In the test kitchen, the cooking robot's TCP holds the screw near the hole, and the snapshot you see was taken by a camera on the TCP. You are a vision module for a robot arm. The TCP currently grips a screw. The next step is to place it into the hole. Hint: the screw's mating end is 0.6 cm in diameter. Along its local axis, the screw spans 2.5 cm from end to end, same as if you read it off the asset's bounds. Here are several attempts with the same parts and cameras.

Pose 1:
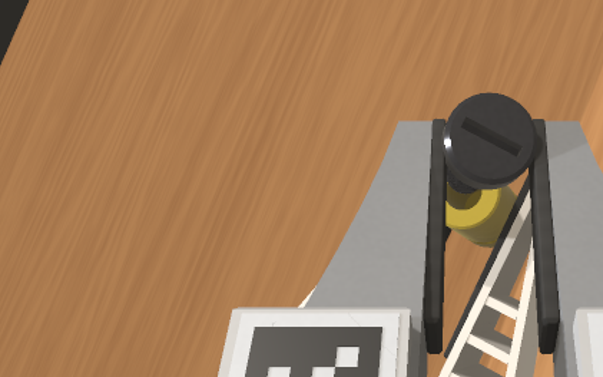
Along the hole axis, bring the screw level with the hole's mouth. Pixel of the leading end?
(482, 191)
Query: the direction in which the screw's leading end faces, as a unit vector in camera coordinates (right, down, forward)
[-0.14, 0.18, 0.97]

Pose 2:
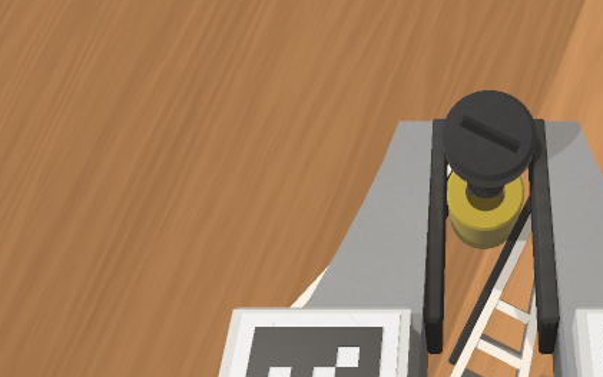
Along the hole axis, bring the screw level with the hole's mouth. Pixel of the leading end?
(485, 191)
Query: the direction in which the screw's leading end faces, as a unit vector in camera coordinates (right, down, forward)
[0.00, 0.22, 0.97]

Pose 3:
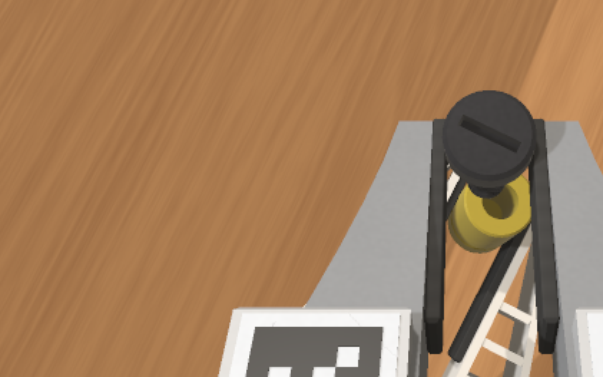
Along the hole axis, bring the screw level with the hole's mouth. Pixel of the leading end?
(469, 201)
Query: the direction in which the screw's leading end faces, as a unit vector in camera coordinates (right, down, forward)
[0.00, 0.22, 0.97]

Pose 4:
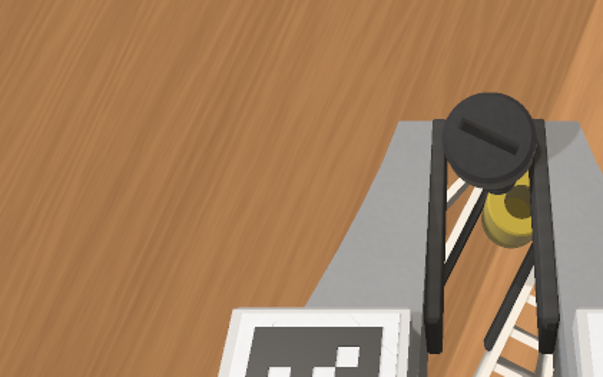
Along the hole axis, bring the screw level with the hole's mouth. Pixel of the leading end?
(487, 204)
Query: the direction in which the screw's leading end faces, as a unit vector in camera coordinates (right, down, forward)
[0.07, 0.19, 0.98]

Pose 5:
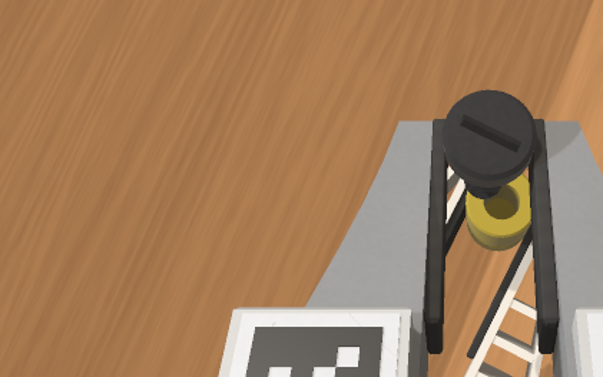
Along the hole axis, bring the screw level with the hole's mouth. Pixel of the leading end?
(481, 203)
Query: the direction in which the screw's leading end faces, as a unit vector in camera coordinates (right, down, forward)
[-0.02, 0.23, 0.97]

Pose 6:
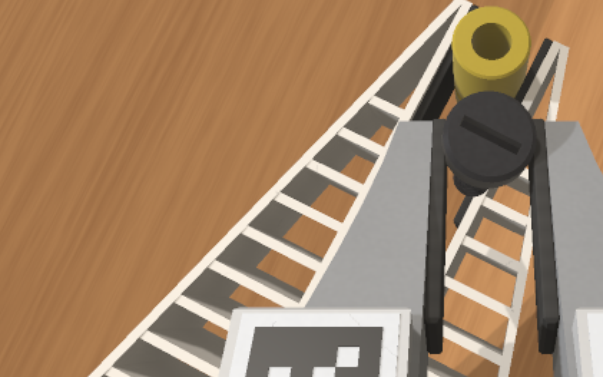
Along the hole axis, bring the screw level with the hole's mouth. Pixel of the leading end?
(472, 179)
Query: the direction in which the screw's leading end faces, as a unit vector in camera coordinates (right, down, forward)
[-0.09, 0.21, 0.97]

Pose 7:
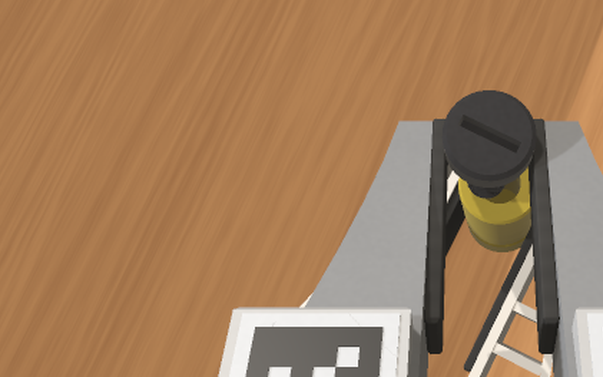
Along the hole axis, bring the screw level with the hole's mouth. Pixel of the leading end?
(486, 182)
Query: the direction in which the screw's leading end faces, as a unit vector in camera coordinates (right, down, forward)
[0.00, 0.22, 0.97]

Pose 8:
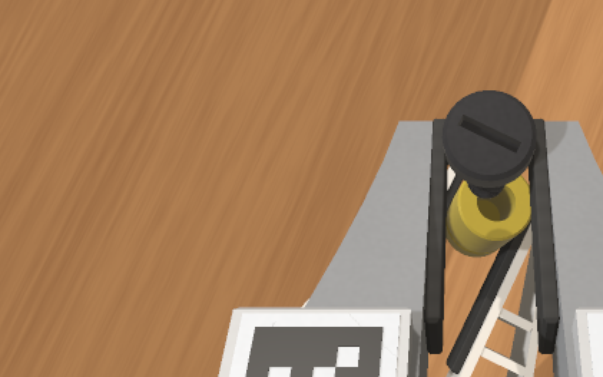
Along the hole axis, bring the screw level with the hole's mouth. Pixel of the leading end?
(477, 192)
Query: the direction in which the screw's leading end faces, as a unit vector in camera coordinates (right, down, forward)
[0.00, 0.22, 0.97]
